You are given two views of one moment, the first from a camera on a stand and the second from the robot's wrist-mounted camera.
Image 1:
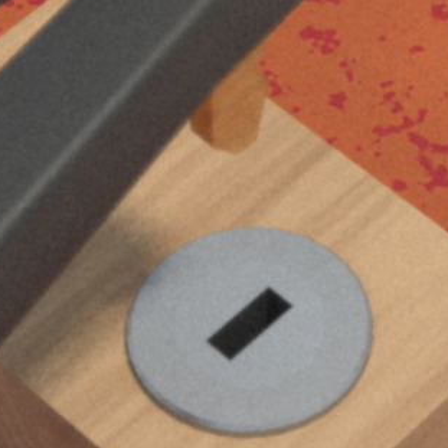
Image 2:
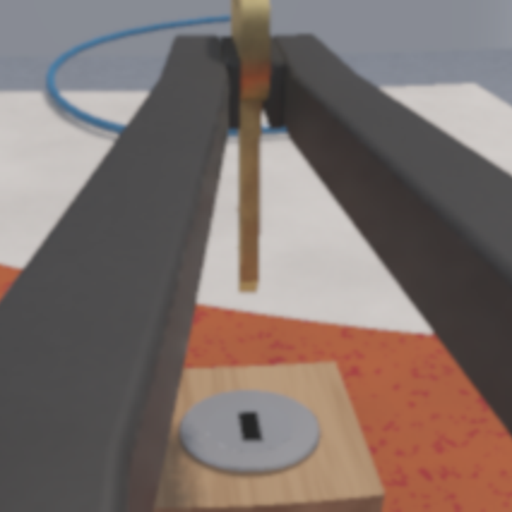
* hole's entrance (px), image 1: [249, 323]
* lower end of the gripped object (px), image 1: [236, 138]
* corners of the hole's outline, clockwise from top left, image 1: [205, 341], [268, 286], [293, 306], [230, 361]
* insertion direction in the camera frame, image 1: [0.01, 0.58, 0.82]
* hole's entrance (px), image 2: [250, 426]
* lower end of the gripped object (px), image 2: [247, 290]
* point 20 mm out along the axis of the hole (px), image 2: [255, 321]
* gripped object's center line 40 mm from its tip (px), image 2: [249, 20]
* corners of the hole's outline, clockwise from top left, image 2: [237, 412], [257, 411], [263, 441], [242, 442]
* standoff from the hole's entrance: 24.7 mm
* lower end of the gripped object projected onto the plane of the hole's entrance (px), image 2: [241, 422]
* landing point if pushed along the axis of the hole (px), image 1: [250, 307]
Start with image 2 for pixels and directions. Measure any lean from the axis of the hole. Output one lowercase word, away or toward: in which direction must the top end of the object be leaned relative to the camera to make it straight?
toward
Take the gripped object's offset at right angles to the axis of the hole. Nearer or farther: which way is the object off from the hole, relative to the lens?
Farther
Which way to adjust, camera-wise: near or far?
Near.
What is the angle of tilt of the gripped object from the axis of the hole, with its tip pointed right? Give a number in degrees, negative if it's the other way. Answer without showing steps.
1
